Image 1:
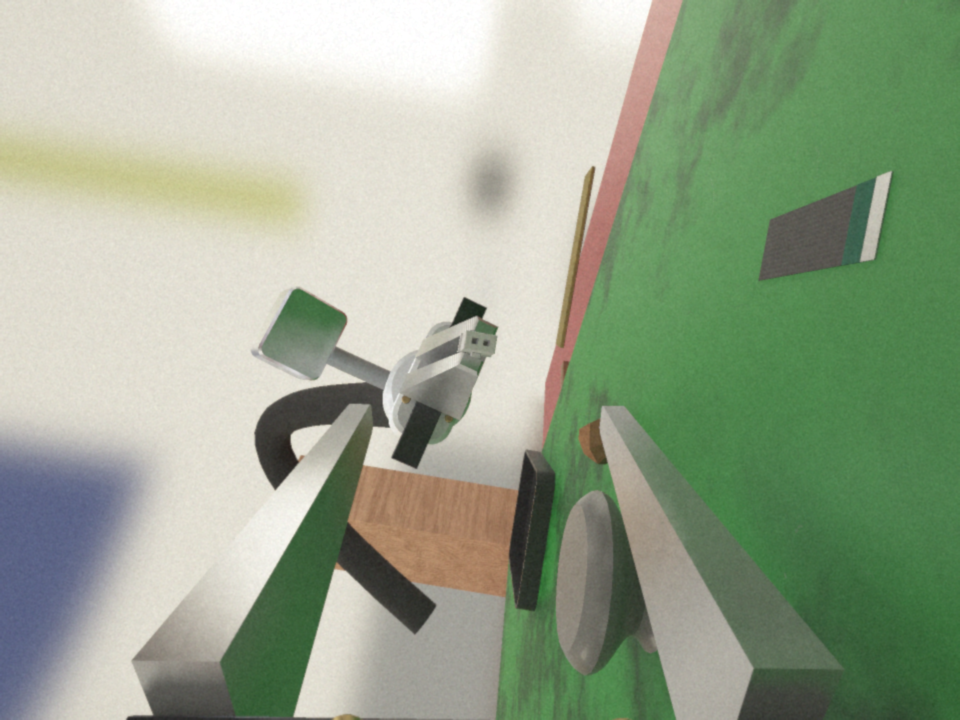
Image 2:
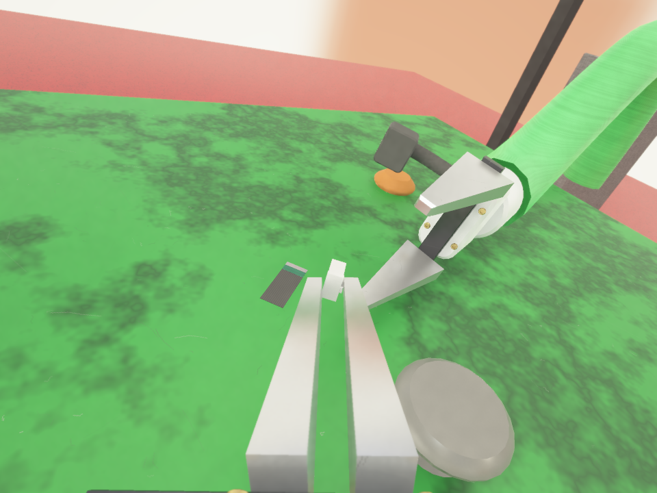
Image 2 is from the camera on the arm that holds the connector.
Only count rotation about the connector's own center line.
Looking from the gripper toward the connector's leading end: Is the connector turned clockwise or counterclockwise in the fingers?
clockwise
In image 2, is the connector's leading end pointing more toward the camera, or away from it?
away
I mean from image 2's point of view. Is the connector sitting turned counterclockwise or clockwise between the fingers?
clockwise
